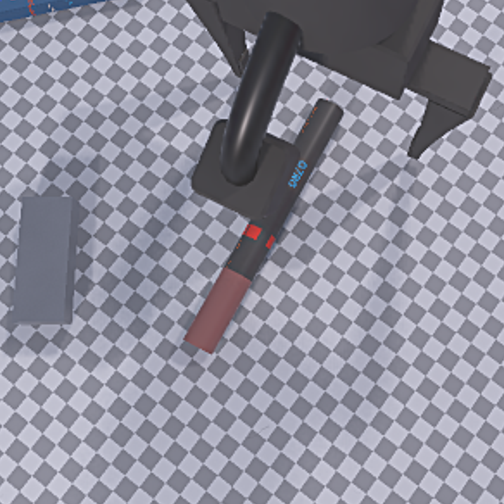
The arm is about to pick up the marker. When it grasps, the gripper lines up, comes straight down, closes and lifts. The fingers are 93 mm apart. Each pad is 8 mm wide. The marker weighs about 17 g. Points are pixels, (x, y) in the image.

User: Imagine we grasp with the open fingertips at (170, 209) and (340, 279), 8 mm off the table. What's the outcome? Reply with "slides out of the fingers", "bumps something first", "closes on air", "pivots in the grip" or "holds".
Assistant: holds
